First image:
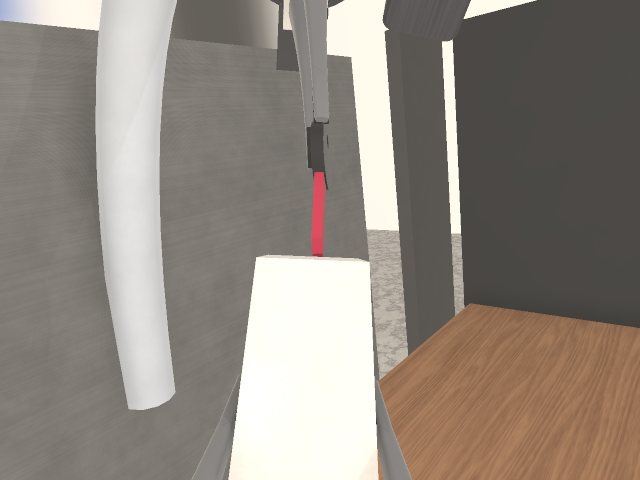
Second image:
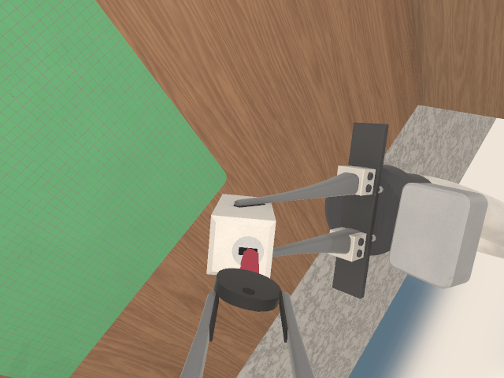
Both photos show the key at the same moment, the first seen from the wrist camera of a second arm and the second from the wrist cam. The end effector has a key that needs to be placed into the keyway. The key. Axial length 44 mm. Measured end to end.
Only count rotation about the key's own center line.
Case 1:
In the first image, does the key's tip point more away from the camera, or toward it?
toward
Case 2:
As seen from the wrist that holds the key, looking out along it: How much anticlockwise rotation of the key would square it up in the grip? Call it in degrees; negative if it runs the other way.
14
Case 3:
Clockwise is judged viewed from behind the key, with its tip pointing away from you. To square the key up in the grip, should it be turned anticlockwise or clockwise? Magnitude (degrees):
14 deg anticlockwise
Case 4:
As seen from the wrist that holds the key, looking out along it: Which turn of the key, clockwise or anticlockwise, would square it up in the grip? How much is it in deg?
14 deg anticlockwise
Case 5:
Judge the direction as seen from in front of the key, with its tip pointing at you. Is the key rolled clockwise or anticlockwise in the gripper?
anticlockwise
